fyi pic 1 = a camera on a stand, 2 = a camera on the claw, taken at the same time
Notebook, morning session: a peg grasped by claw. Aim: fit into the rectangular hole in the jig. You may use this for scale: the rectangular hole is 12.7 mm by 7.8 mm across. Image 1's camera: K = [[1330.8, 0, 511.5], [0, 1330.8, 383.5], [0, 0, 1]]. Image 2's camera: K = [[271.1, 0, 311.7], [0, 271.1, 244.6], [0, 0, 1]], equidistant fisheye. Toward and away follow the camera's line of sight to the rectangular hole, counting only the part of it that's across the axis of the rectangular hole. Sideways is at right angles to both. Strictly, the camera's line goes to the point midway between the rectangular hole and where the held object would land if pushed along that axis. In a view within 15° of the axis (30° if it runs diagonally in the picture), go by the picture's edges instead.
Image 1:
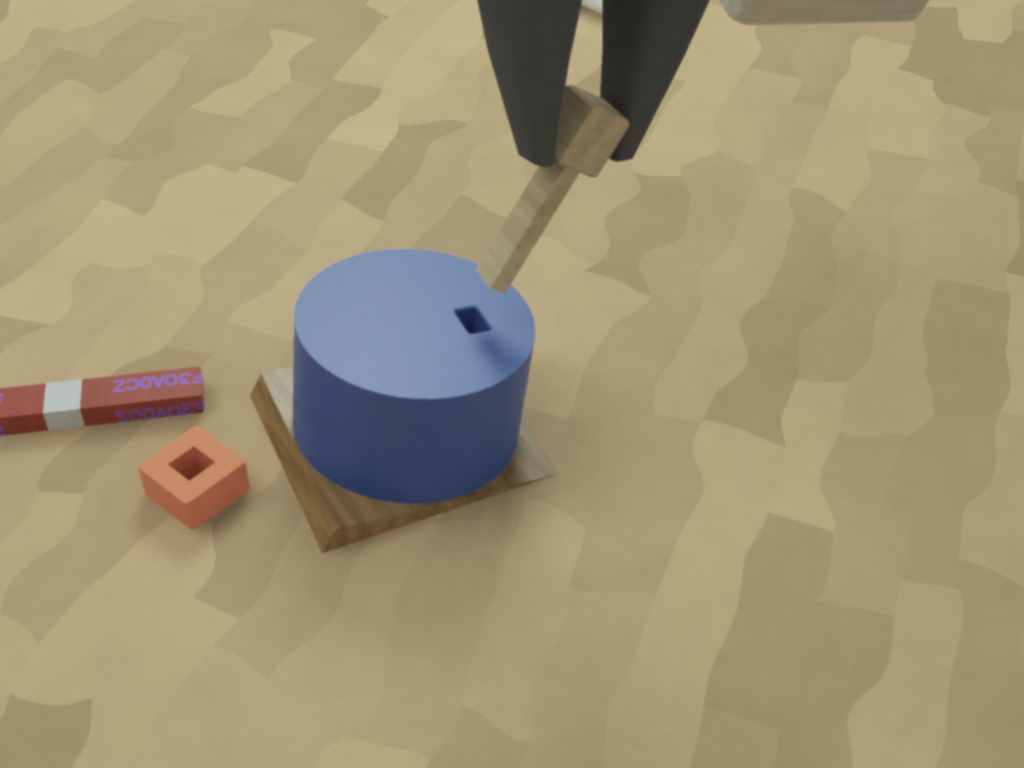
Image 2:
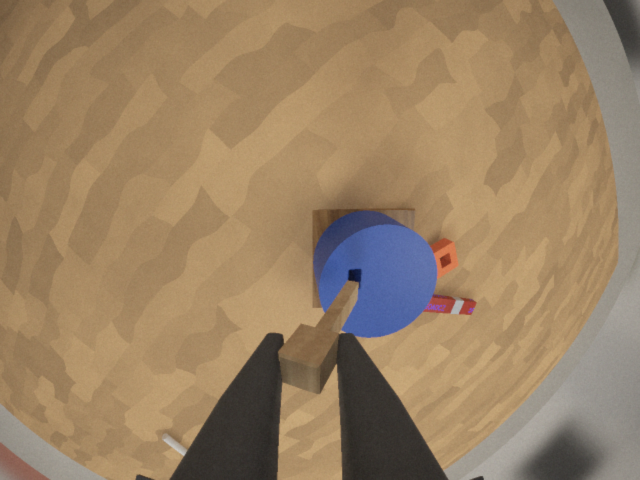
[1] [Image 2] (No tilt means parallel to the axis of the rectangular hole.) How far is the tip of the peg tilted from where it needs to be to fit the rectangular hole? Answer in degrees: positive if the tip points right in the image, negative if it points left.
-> +26°
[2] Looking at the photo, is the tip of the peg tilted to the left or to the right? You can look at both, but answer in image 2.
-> To the right.
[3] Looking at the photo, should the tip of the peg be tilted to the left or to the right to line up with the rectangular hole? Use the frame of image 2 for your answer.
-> To the left.
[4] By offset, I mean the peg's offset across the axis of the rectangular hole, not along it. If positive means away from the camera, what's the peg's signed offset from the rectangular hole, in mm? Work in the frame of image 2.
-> -2.1 mm
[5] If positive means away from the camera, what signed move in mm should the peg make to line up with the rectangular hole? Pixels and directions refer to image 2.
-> +2.1 mm
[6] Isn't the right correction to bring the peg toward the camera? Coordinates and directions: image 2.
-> No
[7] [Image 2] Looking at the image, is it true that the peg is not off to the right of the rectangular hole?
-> Yes
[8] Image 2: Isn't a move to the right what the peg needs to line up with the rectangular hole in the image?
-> Yes
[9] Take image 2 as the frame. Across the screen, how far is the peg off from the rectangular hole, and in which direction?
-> 4.1 mm to the left
